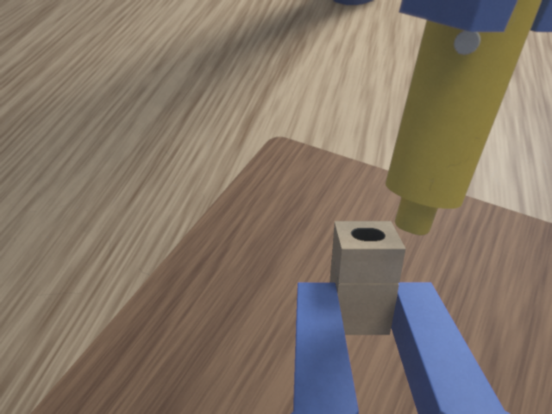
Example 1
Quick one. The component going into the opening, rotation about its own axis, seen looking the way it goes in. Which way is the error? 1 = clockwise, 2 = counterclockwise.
1
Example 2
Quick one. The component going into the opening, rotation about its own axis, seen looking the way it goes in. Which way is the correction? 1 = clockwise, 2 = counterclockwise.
2
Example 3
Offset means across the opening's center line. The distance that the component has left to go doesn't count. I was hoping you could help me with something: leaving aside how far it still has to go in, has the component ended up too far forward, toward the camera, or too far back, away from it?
forward
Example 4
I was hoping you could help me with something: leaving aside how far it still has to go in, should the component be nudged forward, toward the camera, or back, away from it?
back
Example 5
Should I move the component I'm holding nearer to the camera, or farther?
I should move it farther.
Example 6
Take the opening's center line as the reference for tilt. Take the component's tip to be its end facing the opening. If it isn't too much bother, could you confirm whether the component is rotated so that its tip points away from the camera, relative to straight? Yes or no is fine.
Yes
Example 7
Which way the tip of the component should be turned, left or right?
It should be turned to the right.
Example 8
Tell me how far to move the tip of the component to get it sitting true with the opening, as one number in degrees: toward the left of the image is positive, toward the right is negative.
-5°
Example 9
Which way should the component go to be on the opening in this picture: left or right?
left
